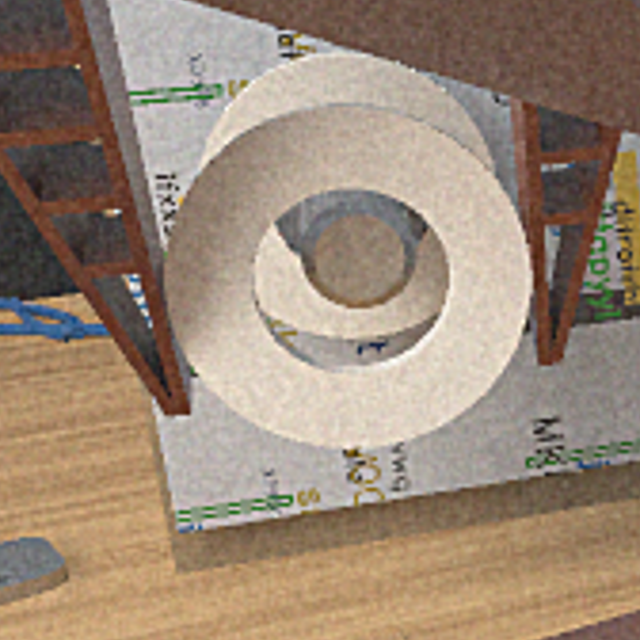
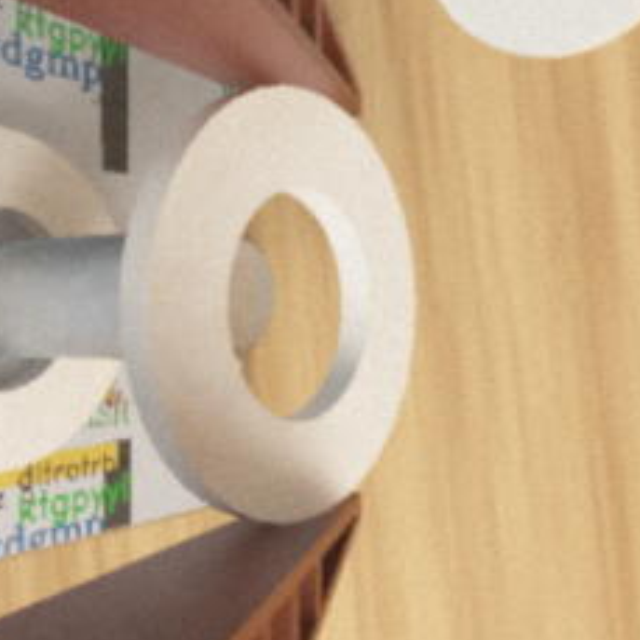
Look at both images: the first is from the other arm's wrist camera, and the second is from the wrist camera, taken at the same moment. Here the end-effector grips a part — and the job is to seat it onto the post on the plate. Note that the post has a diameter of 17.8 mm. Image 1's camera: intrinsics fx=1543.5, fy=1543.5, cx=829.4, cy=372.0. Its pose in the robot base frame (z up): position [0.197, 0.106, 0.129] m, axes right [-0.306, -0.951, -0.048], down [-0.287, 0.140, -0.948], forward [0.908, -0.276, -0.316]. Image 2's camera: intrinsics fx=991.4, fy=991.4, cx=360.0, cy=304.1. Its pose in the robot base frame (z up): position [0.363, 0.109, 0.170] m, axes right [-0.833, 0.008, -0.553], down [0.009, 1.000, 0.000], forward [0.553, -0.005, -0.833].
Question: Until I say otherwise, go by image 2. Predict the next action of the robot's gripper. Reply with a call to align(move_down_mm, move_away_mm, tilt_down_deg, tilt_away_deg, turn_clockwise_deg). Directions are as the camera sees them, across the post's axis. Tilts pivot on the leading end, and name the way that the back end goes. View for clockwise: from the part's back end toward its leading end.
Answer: align(-1.4, -1.9, -1, 0, 0)
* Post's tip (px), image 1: [359, 257]
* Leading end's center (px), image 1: [353, 276]
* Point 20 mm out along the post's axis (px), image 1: [363, 287]
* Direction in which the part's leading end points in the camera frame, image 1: [-0.30, -0.29, 0.91]
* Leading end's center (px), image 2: [277, 304]
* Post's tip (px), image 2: [241, 294]
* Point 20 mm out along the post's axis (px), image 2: [373, 291]
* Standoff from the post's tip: 4 mm
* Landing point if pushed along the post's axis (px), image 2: [251, 304]
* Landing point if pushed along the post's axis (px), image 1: [352, 270]
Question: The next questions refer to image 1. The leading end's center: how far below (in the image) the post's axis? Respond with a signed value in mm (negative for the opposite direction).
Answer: 2
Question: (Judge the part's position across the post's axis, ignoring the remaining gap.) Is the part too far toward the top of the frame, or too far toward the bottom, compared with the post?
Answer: Too far toward the bottom
